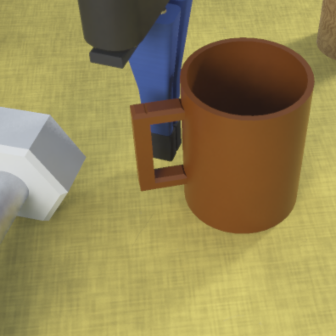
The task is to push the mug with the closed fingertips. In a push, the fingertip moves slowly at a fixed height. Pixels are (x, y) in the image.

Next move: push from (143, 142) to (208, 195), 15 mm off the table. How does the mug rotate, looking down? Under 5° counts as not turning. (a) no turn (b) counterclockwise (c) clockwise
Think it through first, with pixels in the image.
In the image, it goes mostly right.
The center of mass is at (232, 146). Projected to the push's height, it's at (231, 174).
The push's line passes below the center of mass.
Pushing right, below the center of mass, turns it counterclockwise.
Answer: b
